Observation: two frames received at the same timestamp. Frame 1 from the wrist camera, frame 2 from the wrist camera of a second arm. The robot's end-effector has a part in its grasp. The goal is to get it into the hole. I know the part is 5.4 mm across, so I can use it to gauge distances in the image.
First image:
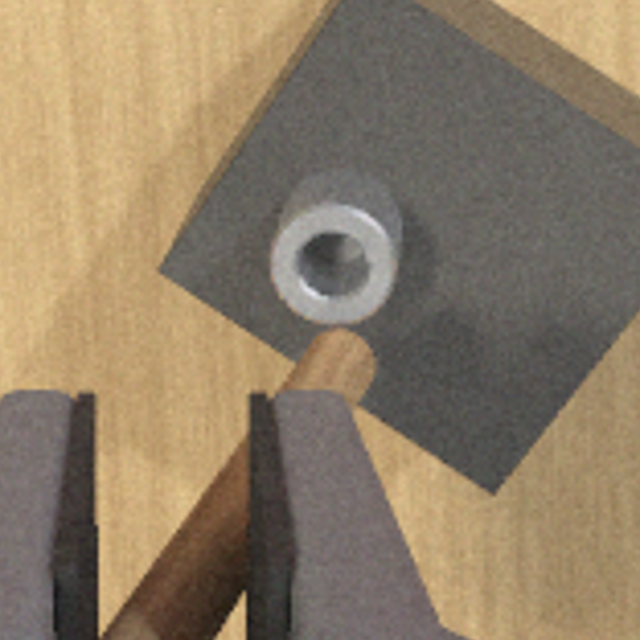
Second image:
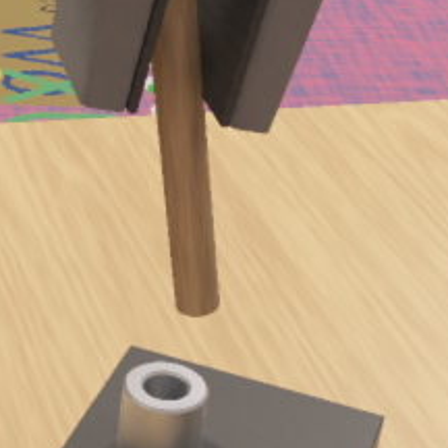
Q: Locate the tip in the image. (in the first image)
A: (341, 362)
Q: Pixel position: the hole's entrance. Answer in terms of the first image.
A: (331, 266)
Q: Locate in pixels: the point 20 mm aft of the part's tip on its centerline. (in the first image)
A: (260, 484)
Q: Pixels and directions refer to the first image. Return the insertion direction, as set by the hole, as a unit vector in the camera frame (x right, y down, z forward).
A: [0.18, -0.20, 0.96]
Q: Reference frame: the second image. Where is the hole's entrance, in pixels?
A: (165, 385)
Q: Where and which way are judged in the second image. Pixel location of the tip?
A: (197, 303)
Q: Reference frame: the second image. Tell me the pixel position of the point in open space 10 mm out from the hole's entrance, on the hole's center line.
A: (173, 320)
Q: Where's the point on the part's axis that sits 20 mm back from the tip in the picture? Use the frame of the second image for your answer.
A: (185, 163)
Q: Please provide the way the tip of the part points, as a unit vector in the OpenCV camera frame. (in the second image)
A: [0.13, 0.80, 0.58]
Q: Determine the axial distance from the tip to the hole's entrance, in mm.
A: 14.1
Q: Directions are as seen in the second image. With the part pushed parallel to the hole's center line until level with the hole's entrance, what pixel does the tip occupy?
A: (185, 395)
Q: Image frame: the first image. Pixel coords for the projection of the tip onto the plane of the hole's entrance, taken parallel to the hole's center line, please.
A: (354, 295)
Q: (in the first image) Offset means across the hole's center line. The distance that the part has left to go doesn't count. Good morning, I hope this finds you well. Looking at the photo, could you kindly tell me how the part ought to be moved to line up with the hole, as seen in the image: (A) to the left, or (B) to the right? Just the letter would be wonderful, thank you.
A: A
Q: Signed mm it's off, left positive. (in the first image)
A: -2.4 mm
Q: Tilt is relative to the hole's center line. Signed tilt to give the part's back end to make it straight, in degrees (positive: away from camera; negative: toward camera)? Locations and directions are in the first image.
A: -3°
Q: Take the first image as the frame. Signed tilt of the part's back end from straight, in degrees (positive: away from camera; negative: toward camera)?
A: +3°
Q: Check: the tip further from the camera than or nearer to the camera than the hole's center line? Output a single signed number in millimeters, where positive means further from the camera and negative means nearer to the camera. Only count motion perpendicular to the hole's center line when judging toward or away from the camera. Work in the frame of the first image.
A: 2.1
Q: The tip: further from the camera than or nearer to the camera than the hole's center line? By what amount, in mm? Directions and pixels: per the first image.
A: 2.1 mm further
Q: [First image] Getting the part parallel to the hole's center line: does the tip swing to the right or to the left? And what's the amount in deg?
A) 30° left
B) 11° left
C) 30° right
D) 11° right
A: B
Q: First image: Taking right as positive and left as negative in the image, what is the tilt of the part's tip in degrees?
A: 11°
